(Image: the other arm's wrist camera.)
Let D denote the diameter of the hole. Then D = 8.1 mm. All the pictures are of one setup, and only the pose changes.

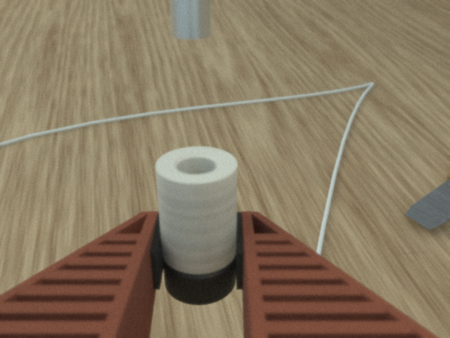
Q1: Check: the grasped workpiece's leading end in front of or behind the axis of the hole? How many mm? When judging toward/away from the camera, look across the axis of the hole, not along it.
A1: 0.0 mm

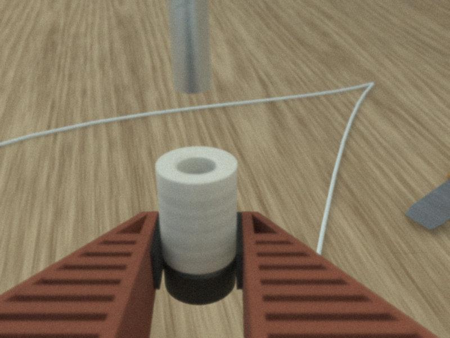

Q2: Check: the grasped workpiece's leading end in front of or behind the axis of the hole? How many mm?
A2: in front, 0.1 mm

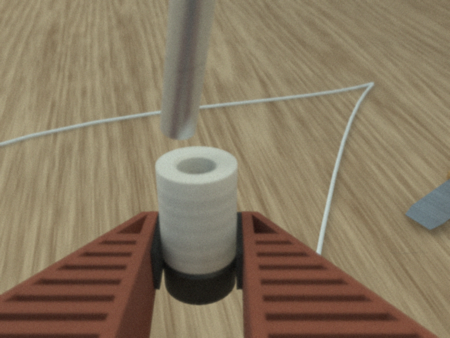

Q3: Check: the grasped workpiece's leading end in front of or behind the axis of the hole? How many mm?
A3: in front, 0.1 mm

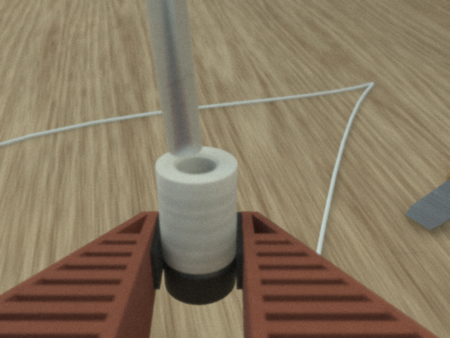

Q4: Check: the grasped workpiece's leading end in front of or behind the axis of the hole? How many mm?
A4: behind, 1.4 mm
